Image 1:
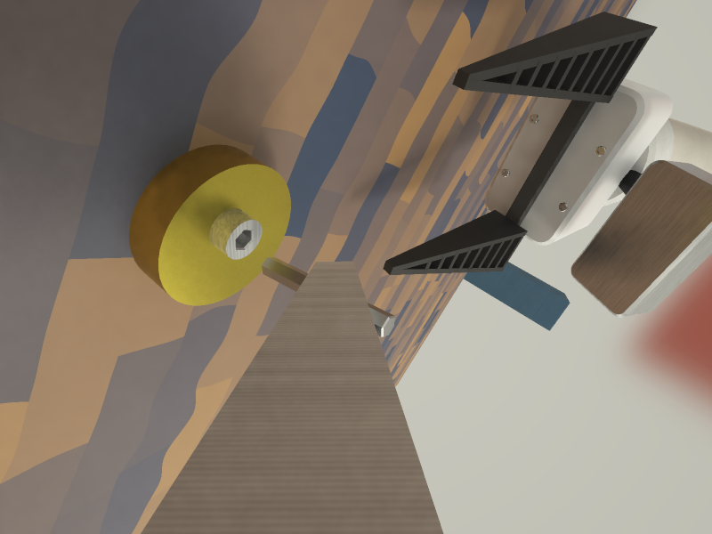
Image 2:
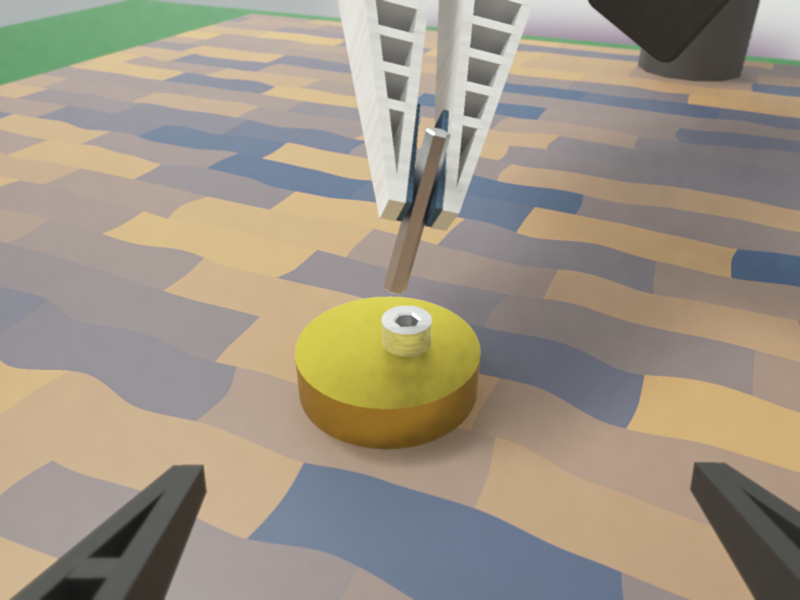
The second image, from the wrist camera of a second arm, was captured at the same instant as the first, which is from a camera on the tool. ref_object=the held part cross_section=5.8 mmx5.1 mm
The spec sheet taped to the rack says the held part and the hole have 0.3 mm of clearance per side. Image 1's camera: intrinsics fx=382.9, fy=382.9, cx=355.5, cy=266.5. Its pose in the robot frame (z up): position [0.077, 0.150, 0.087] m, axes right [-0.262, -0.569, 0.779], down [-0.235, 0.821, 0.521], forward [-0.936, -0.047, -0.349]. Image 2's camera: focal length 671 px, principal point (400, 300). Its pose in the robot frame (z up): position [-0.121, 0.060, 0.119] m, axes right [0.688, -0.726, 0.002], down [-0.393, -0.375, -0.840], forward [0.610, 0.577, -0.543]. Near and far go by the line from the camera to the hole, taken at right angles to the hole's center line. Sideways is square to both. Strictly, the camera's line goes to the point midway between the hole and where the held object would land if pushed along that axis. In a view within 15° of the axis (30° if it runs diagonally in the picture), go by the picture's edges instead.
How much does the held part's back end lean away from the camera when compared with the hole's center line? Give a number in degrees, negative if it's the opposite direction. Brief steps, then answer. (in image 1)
If it were straight, the held part would be seen about 59° from end-on
It's seen about 47° from end-on
Its back end leans 59 - 47 = 12° closer to the camera, so its tip points farther from the camera
=> -12
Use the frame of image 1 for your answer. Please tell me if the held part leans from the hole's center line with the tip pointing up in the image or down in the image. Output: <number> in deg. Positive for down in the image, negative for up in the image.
7
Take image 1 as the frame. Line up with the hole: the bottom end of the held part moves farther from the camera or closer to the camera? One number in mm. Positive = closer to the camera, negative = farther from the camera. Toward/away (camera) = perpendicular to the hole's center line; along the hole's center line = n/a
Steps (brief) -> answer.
Image 1: tip at (268, 265), hole at (244, 240)
Image 2: tip at (394, 289), hole at (406, 319)
Let g be the gap along the axis, d the offset away from image 1's camera, and s the offset downward in image 1
s ≈ 1.8 mm
In image 1 it looks 9.3 mm out along the axis: 0.81 g + 0.59 d - 0.01 s = 9.3
In image 2 it looks 7.6 mm out along the axis: 0.82 g - 0.38 d + 0.42 s = 7.6
Solving: g = 9.6 mm, d = 2.6 mm
=> 2.6
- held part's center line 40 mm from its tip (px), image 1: (384, 324)
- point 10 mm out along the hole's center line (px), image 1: (269, 258)
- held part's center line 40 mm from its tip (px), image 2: (437, 136)
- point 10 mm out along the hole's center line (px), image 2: (407, 286)
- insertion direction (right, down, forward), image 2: [0.00, 0.84, 0.54]
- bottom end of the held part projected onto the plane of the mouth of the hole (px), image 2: (394, 320)
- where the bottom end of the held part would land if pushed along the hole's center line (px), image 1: (245, 248)
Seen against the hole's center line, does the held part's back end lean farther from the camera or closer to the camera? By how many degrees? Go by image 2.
farther, 3 degrees
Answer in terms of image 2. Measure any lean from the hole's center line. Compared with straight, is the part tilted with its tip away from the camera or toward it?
It's tilted with its tip toward the camera.
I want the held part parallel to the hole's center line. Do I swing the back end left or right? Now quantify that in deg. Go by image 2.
left, 14 degrees
